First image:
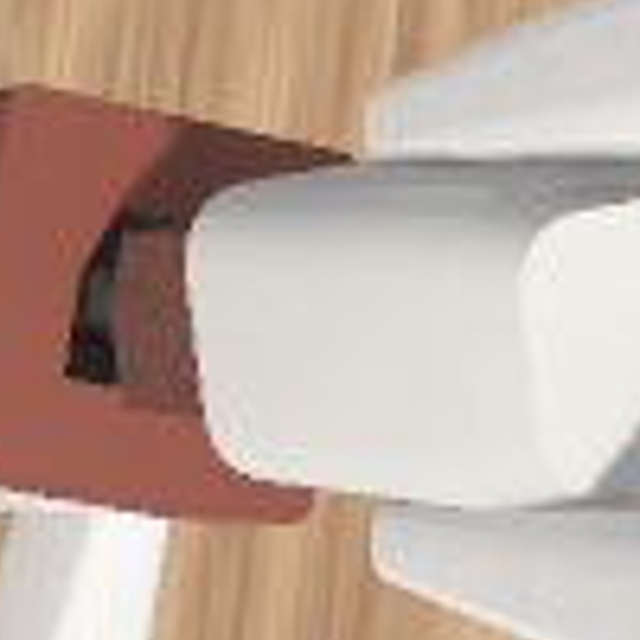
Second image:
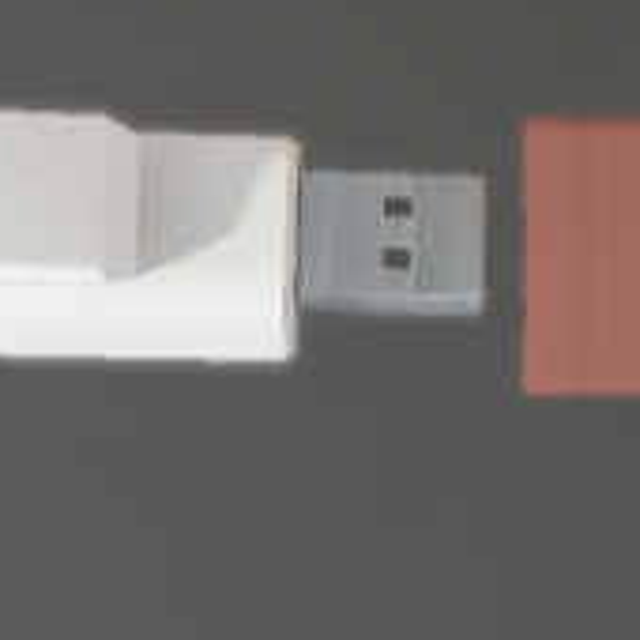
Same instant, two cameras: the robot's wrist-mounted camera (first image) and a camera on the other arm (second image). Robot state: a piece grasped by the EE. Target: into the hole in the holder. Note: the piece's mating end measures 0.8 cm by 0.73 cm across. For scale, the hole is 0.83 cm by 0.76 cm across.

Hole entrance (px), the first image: (163, 307)
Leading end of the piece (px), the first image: (192, 306)
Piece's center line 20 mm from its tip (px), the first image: (424, 324)
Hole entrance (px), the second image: (525, 255)
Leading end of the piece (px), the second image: (485, 254)
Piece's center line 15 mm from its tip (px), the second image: (249, 248)
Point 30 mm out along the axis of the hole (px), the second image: (52, 255)
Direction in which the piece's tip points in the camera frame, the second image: [0.99, 0.02, 0.15]
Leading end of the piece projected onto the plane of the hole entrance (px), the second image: (525, 254)
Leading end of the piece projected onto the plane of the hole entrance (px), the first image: (165, 307)
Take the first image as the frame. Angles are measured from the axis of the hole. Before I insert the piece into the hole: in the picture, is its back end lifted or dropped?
Dropped
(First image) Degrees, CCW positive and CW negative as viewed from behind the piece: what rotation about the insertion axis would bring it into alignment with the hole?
-20°
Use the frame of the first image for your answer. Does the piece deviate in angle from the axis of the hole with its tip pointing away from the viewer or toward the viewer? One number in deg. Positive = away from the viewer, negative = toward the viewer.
-1
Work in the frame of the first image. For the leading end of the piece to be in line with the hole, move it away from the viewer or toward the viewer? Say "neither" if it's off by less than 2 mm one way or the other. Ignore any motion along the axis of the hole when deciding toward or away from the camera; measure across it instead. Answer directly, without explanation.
neither
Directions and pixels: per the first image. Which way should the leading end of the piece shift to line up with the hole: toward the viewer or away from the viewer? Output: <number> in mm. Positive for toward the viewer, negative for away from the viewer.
0.1
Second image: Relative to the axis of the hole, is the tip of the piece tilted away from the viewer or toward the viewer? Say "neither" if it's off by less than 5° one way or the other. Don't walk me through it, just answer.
neither
